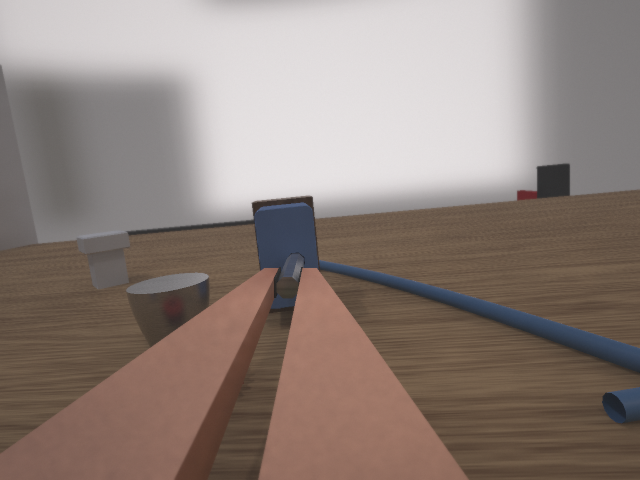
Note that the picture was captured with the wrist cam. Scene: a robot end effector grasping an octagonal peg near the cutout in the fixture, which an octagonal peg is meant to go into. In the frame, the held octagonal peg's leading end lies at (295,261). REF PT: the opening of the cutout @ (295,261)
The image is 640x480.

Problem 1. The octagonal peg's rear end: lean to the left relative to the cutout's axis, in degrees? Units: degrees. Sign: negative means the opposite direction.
5
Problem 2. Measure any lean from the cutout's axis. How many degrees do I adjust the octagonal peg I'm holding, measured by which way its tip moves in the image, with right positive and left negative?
-5°
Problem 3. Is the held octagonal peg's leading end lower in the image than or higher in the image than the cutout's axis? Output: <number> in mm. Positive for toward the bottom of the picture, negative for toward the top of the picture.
0.0
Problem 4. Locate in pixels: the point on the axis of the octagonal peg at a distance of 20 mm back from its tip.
(292,272)
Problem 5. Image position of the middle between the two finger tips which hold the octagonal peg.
(291,275)
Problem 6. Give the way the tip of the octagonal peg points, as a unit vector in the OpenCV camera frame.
[0.00, -0.15, 0.99]
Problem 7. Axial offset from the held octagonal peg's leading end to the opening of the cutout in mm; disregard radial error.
Hard to tell when looking along the axis: about 0 to 9 mm. A look from the side would settle it.
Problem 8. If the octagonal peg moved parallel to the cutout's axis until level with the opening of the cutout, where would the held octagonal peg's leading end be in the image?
(295,261)
